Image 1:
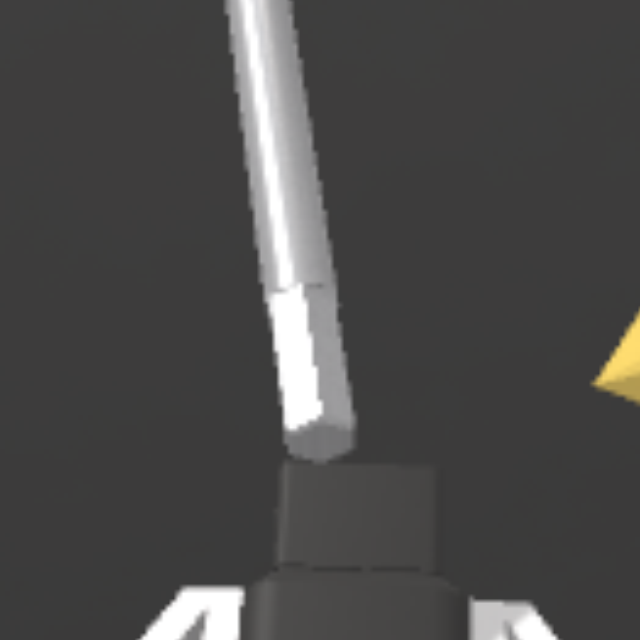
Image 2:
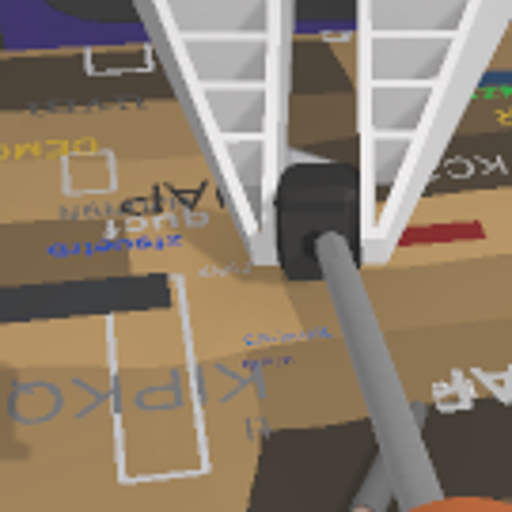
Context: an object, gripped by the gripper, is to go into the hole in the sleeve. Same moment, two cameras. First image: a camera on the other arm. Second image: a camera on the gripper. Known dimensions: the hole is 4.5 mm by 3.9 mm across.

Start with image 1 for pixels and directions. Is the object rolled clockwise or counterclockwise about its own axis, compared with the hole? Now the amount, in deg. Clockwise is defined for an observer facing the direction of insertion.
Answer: Hard to tell from this view: somewhere between 21 degrees clockwise and 7 degrees counterclockwise. I'd look again from closer, or from another side.
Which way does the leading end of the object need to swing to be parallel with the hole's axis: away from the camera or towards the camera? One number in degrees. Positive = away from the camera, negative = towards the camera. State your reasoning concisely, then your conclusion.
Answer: Leading end at (321, 442)
30 mm back along its center line: (269, 77)
If it were straight, that would be at (342, 46)
The difference has a component of 29.2 px away from the camera
At about 10.58 px/mm, that's 29.2 / 10.58 = 2.8 mm
Its rear end leans asin(2.8 / 30) = 5° that way, so its leading end points towards the camera
=> 5
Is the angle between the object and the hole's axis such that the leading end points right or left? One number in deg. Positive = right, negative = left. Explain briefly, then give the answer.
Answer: Leading end at (321, 442)
30 mm back along its center line: (269, 77)
If it were straight, that would be at (342, 46)
The difference has a component of 72.5 px left
At about 15.41 px/mm, that's 72.5 / 15.41 = 4.7 mm
Its rear end leans asin(4.7 / 30) = 9° that way, so its leading end points right
=> 9
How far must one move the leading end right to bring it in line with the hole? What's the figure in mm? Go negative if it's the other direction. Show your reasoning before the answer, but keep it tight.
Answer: Leading end at (321, 442), hole at (360, 508)
Gap along the axis ≈ 3.5 mm
Pushed straight in, it lands at (319, 497)
Its miss has a component of 41.4 px left
Scale that way ≈ 18.49 px/mm
Offset = 41.4 / 18.49 = 2.2 mm
=> 2.2
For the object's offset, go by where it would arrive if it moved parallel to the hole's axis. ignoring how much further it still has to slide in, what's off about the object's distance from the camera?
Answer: it's too close
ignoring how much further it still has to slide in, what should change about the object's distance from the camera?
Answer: make it farther
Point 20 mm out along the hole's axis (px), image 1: (370, 220)
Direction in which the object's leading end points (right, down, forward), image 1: [0.11, 0.73, -0.68]
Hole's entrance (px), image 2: (315, 246)
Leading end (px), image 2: (330, 245)
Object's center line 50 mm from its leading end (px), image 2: (389, 412)
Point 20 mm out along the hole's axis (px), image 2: (307, 290)
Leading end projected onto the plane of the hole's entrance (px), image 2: (332, 238)
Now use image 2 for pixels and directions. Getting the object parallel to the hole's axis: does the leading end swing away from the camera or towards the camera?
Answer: Away
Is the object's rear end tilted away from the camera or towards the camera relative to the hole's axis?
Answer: Away
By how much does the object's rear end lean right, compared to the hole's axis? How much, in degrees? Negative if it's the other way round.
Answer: 10
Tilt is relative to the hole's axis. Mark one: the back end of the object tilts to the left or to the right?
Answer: right
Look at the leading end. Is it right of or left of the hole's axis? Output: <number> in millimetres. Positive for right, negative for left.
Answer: 1.9
